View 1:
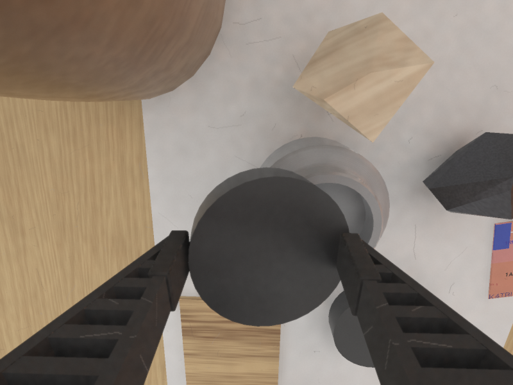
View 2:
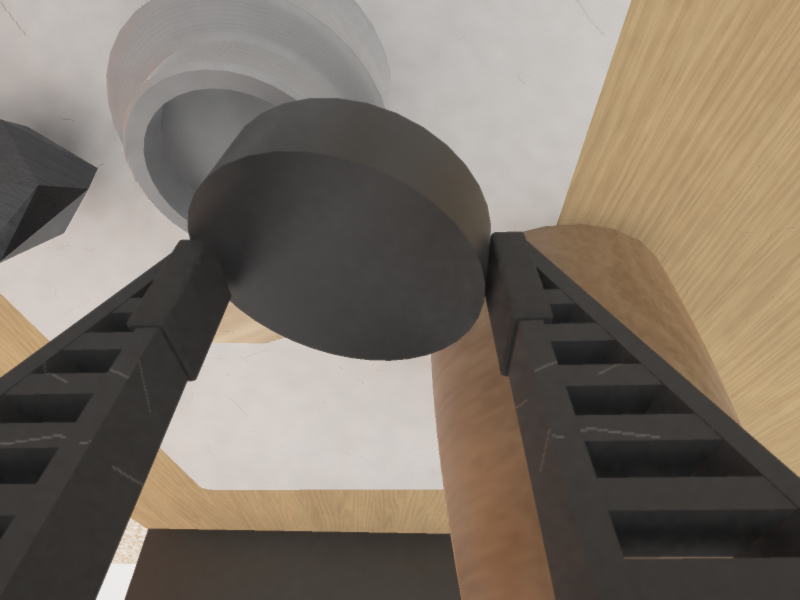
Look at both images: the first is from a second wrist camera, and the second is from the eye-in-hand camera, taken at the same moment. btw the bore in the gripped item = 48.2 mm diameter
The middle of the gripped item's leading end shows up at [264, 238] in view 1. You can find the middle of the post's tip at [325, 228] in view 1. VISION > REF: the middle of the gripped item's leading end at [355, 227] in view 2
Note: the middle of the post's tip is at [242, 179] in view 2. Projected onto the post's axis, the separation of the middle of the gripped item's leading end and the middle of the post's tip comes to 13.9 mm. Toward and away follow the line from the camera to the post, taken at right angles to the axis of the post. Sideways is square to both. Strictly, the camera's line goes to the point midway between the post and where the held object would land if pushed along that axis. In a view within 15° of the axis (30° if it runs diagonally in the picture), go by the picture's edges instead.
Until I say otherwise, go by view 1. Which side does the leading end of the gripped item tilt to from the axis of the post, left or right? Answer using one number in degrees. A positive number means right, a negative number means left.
-11
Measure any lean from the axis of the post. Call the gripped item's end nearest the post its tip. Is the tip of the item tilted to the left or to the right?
The tip is tilted to the left.
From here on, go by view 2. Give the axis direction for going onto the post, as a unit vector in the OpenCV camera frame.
[0.00, -0.76, 0.65]
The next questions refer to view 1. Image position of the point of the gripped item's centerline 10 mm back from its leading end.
[270, 250]
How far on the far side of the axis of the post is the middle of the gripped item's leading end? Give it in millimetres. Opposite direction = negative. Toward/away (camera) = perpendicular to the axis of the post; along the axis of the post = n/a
-8
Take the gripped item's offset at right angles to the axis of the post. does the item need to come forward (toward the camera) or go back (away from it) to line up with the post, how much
back, 8 mm
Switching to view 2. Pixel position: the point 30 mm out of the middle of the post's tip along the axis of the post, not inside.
[201, 282]
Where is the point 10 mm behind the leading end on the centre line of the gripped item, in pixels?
[341, 263]
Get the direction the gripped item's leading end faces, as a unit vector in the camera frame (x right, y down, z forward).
[0.19, -0.77, 0.60]
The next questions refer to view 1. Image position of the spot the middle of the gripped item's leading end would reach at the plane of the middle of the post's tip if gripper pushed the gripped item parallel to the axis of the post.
[264, 222]
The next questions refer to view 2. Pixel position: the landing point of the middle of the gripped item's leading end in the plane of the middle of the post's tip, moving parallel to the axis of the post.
[359, 185]
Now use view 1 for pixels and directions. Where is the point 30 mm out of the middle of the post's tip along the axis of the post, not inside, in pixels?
[344, 269]
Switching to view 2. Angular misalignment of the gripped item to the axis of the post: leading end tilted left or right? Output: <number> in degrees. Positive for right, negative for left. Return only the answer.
9
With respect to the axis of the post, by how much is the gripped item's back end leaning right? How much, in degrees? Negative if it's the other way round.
-9
